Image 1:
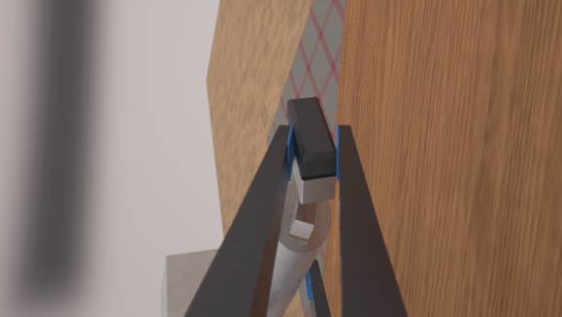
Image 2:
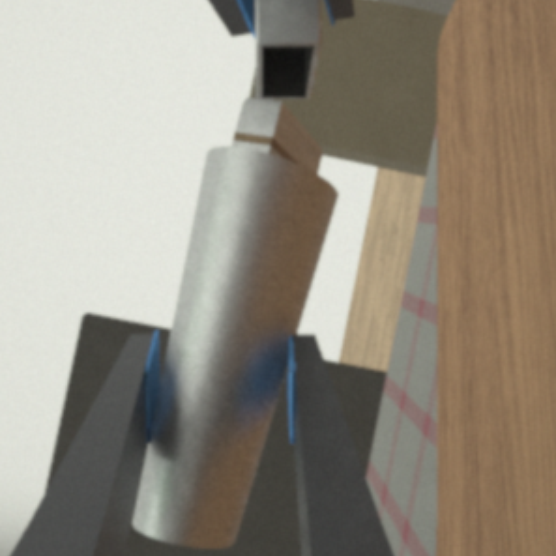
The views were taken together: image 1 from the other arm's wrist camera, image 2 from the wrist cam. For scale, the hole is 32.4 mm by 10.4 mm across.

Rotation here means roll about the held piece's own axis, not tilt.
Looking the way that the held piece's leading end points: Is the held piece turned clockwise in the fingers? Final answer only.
no
